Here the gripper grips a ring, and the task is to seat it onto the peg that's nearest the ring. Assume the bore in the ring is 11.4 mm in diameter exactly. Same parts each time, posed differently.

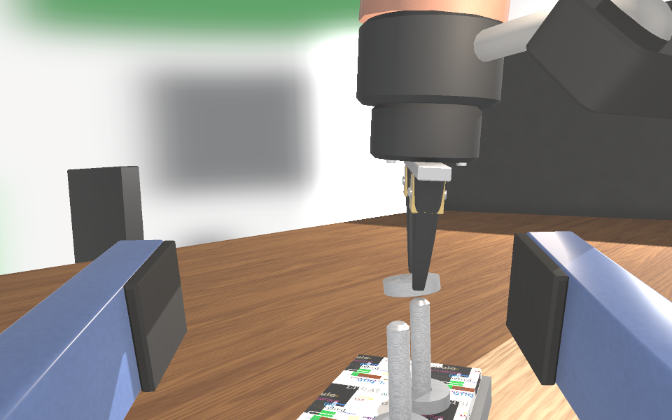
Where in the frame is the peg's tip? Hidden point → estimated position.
(419, 299)
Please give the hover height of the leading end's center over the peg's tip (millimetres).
4 mm

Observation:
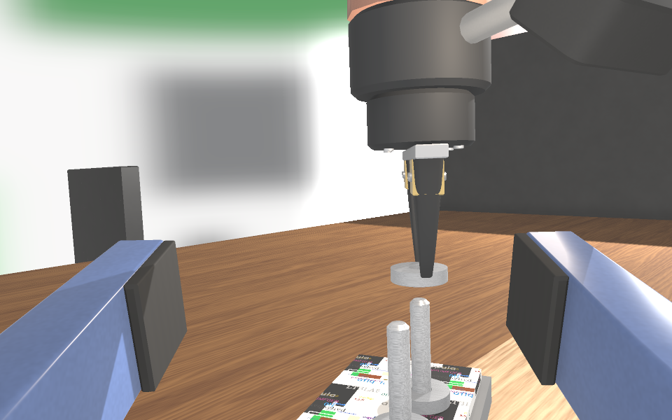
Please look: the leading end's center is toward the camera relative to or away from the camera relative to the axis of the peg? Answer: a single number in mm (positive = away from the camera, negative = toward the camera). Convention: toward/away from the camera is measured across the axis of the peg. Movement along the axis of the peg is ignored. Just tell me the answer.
0
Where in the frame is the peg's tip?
(419, 299)
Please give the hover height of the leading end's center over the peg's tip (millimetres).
10 mm

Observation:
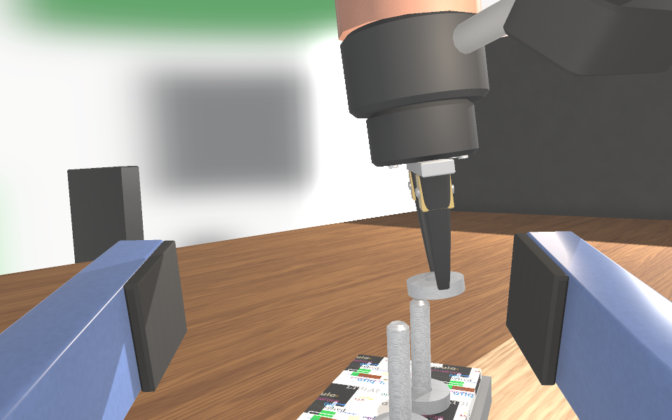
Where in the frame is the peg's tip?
(419, 299)
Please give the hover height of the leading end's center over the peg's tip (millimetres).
4 mm

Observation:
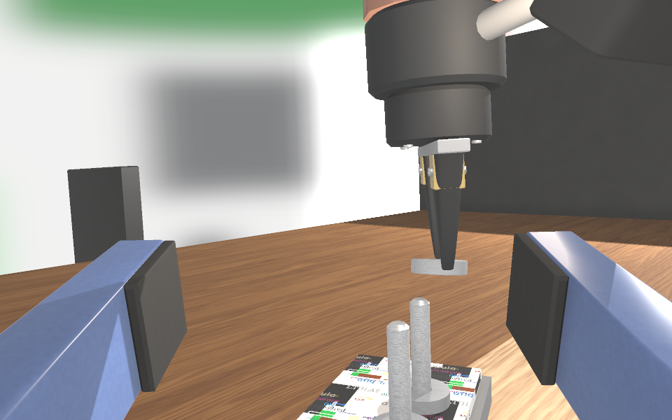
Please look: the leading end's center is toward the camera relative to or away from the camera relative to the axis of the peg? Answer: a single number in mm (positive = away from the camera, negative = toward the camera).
8
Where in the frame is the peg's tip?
(419, 299)
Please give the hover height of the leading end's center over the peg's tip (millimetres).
13 mm

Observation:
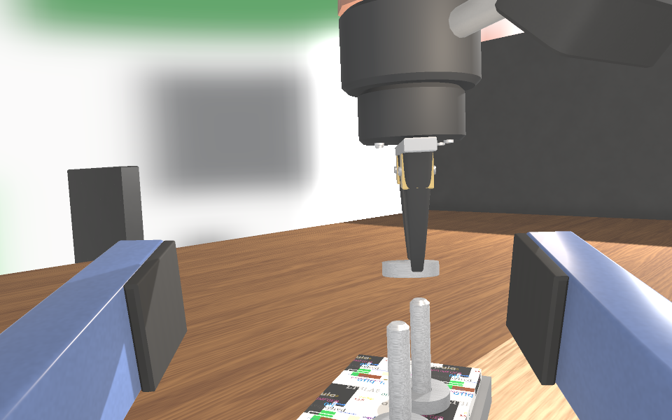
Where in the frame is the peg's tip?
(419, 299)
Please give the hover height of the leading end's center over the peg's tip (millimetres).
13 mm

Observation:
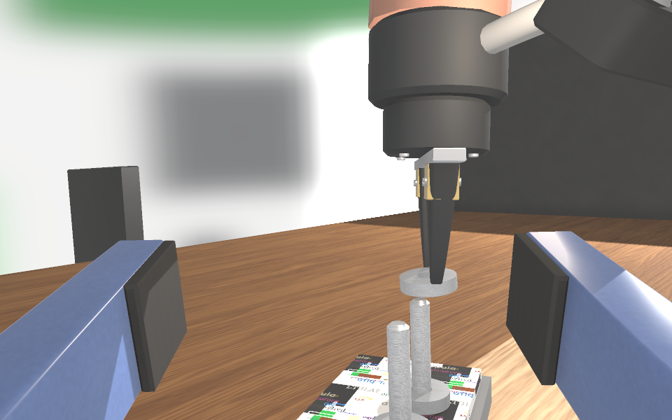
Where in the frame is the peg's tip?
(419, 299)
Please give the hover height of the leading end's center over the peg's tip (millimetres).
6 mm

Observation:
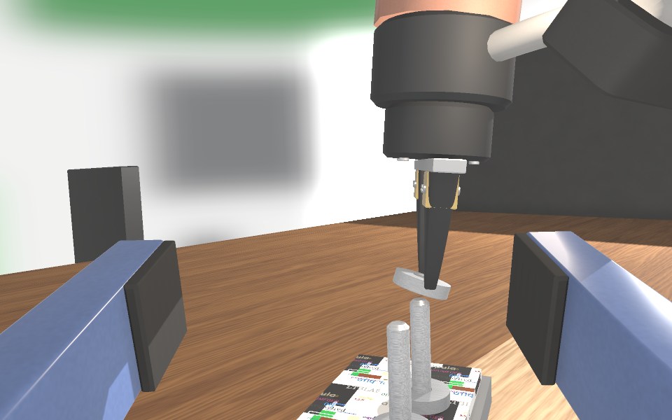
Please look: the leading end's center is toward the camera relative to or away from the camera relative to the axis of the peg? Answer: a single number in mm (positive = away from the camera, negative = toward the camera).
0
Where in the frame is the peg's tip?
(419, 299)
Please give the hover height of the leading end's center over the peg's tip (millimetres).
5 mm

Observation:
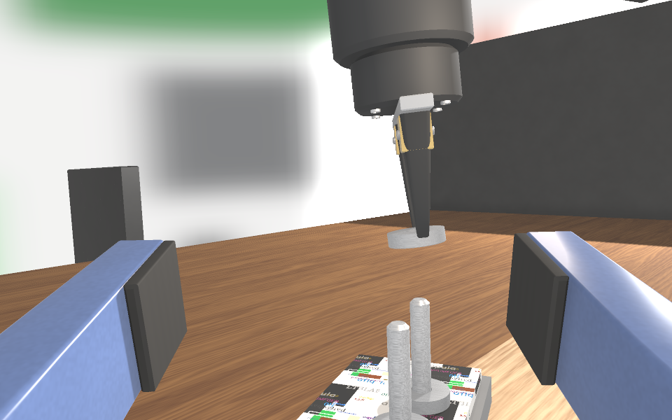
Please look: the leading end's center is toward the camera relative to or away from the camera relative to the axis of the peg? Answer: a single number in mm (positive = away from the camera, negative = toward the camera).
-2
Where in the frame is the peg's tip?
(419, 299)
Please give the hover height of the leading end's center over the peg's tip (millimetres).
31 mm
